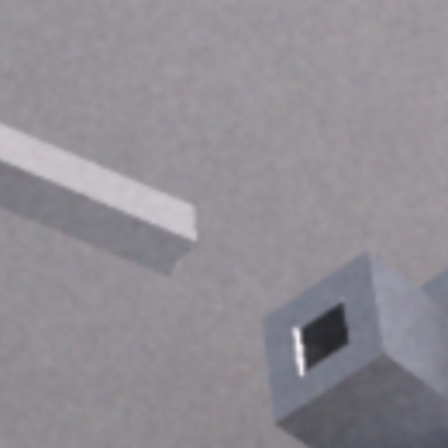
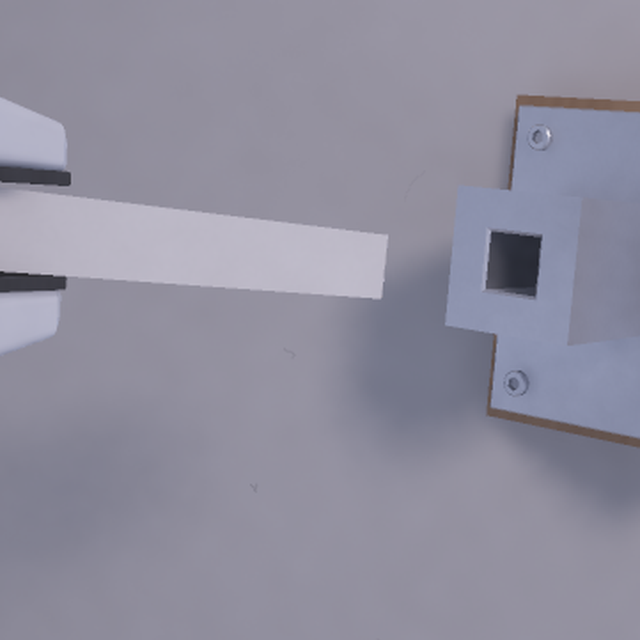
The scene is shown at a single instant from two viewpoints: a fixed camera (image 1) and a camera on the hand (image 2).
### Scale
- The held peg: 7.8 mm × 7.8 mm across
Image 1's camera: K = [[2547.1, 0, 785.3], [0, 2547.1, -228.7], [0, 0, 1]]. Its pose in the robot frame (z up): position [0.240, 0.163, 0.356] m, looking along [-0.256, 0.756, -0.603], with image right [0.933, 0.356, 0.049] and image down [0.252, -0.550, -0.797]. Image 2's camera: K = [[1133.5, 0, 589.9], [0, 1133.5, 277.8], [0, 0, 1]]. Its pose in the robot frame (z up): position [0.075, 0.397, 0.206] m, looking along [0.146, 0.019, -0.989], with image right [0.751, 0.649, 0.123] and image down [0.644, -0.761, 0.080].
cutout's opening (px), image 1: [321, 335]
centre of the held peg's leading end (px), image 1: [181, 241]
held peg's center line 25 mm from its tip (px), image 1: [35, 180]
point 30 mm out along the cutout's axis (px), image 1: [197, 246]
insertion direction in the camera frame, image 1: [0.52, 0.59, 0.62]
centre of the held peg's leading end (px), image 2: [367, 265]
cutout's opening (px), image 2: [511, 263]
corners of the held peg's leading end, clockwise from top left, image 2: [352, 232], [389, 235], [382, 299], [345, 293]
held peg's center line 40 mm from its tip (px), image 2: [33, 232]
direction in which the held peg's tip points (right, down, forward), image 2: [0.68, 0.07, 0.73]
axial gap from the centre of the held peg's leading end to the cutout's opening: 33 mm
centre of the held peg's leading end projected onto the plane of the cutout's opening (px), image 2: [506, 264]
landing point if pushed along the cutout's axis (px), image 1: [318, 338]
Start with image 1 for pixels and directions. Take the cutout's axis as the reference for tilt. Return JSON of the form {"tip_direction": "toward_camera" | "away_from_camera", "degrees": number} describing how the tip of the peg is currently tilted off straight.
{"tip_direction": "toward_camera", "degrees": 11}
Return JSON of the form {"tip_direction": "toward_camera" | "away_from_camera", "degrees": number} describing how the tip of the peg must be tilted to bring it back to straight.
{"tip_direction": "away_from_camera", "degrees": 11}
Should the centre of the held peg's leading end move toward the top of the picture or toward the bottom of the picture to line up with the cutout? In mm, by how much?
up, 1 mm
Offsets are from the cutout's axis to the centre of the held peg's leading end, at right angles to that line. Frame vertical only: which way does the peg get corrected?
Toward the top
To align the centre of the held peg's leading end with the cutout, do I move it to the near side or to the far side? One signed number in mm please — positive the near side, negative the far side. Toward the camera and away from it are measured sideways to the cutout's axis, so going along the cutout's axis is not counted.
0
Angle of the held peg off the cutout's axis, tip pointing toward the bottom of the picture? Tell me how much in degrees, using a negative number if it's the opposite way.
-11
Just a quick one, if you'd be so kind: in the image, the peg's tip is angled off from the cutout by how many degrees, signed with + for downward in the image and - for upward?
-11°
